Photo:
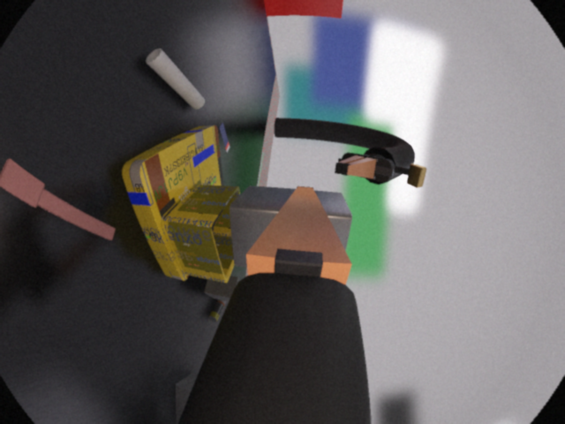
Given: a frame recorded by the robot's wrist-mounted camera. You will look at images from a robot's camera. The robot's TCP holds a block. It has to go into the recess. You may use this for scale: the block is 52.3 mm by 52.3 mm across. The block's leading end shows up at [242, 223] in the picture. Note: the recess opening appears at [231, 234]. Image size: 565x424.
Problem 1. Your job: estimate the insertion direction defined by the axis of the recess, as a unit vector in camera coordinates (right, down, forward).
[-0.99, -0.08, 0.10]
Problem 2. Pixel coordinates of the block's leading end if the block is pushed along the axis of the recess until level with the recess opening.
[230, 222]
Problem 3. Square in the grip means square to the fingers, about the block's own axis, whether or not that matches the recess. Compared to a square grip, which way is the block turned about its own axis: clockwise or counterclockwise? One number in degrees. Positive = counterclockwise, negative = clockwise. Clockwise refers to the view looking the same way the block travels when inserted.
-2
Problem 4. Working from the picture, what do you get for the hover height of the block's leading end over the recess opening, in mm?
10
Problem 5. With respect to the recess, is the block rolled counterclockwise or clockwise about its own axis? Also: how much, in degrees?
11 degrees clockwise
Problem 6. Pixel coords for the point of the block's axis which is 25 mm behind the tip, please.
[271, 226]
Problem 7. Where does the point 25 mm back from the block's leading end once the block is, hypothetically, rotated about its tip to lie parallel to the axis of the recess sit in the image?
[271, 226]
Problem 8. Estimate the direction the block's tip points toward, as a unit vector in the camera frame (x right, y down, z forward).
[-0.99, -0.08, 0.10]
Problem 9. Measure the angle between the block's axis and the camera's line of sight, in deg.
73
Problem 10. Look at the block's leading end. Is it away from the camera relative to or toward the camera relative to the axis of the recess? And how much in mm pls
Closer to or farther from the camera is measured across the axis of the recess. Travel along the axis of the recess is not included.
Hard to tell from this view: somewhere between 13 mm toward and 1 mm toward. I'd look again from closer, or from another side.
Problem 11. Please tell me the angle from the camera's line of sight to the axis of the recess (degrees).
71
